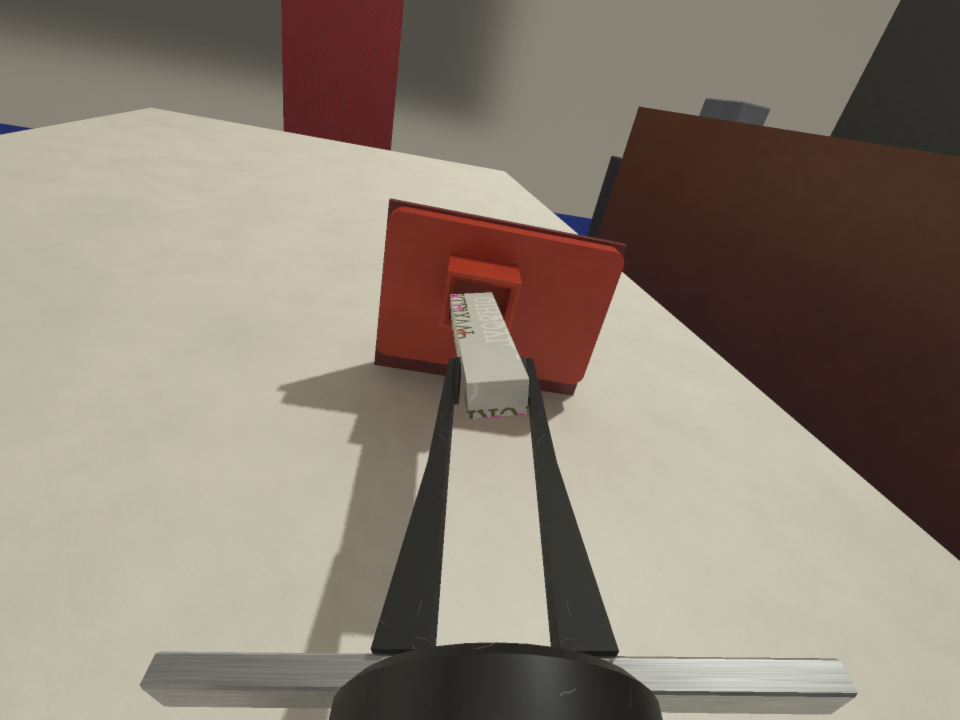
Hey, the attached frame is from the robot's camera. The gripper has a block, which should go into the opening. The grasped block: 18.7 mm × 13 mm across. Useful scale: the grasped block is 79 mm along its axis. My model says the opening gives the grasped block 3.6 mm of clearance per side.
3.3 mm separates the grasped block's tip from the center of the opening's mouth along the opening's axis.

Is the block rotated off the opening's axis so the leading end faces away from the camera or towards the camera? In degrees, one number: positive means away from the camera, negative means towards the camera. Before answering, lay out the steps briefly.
If it were straight, the block would be seen about 24° from end-on
It's seen about 22° from end-on
Its rear end leans 24 - 22 = 2° towards the camera, so its leading end points away from the camera
Final answer: +2

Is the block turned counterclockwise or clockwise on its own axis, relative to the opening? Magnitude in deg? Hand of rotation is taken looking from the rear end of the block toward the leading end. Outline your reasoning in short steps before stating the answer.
Across its leading end, its midline runs from [450, 308] to [491, 305]
Matched to the opening, that would run from [450, 304] to [491, 309]
So it's rolled about 11° counterclockwise
Final answer: 11° counterclockwise

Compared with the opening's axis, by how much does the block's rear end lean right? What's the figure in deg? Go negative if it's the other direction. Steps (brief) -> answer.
Leading end at [471, 306]
50 mm back along its center line: [485, 356]
If it were straight, that would be at [470, 363]
The difference has a component of 14.9 px right
At about 2.79 px/mm, that's 14.9 / 2.79 = 5.3 mm
Its rear end leans asin(5.3 / 50) = 6° that way, so its leading end points left
Final answer: +6

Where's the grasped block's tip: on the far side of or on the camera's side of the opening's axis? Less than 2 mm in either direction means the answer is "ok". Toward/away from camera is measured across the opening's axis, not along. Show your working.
Leading end at [471, 306], opening at [479, 306]
Gap along the axis ≈ 3.3 mm
Pushed straight in, it lands at [471, 304]
Its miss has a component of 2.2 px towards the camera
Scale that way ≈ 2.01 px/mm
Offset = 2.2 / 2.01 = 1.1 mm
Final answer: ok

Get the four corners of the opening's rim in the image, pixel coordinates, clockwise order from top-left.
[455, 280], [511, 290], [502, 330], [448, 320]

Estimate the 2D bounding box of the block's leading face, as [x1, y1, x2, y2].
[450, 292, 491, 321]

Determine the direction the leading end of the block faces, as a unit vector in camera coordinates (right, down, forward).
[-0.12, -0.46, 0.88]

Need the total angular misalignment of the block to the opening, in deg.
7
